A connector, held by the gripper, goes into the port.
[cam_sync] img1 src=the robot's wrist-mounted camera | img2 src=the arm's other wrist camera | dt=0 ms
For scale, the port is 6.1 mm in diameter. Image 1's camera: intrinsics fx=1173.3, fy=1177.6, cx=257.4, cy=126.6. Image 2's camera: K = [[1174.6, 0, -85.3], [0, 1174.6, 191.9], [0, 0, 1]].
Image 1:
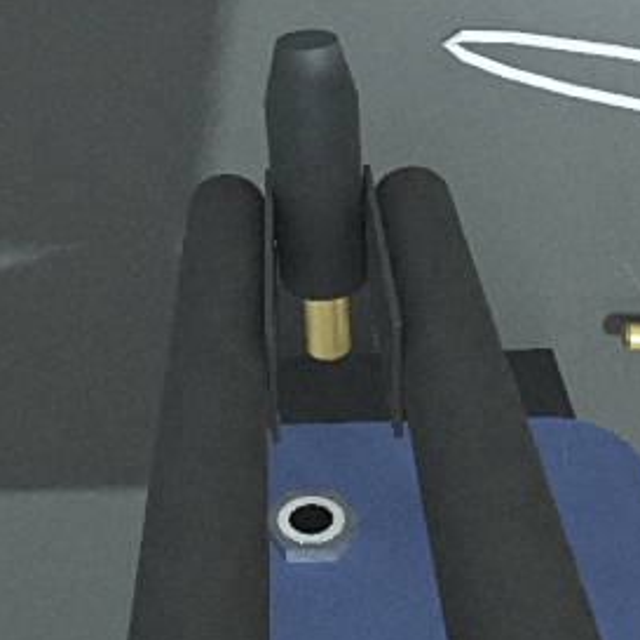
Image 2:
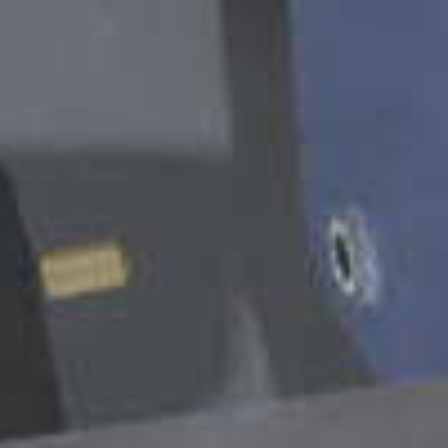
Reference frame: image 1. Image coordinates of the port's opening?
(311, 519)
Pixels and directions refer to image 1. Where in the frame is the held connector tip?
(329, 352)
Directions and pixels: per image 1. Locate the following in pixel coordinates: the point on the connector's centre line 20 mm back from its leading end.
(319, 213)
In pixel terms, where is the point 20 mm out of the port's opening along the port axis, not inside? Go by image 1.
(304, 395)
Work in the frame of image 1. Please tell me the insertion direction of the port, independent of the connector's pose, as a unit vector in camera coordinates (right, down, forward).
[0.06, 0.92, 0.38]
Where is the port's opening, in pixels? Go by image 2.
(342, 256)
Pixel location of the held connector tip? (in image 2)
(126, 260)
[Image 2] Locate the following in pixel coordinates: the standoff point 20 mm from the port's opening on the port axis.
(175, 285)
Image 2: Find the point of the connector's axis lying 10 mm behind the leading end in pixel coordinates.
(44, 276)
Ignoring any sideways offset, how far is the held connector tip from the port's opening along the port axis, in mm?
25.2 mm
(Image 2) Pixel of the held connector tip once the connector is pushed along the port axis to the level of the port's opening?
(336, 224)
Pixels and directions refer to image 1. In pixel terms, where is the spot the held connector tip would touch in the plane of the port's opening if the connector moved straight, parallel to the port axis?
(336, 509)
